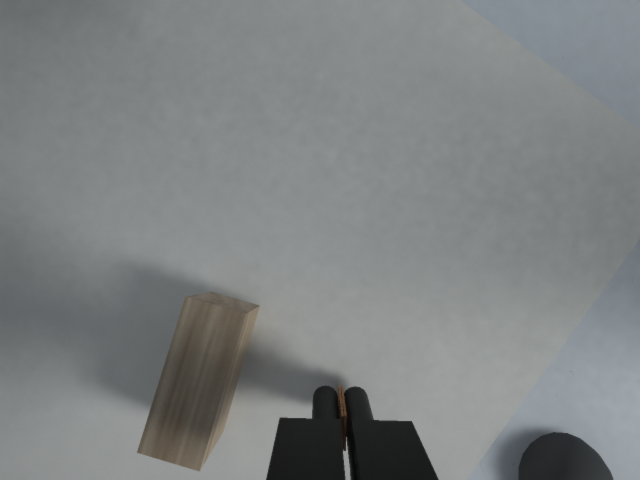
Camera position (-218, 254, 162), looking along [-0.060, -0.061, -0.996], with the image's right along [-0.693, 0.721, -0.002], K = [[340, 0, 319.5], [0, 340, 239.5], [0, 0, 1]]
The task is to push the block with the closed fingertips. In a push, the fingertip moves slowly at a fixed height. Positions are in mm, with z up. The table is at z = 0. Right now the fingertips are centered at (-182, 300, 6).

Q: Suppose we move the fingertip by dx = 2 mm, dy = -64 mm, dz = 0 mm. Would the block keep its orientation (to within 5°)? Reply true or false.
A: false

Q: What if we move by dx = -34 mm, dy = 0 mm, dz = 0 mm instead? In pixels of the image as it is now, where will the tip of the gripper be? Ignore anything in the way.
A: (392, 343)

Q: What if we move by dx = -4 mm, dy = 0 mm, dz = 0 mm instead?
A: (346, 393)

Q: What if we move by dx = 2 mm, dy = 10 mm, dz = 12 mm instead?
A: (357, 433)
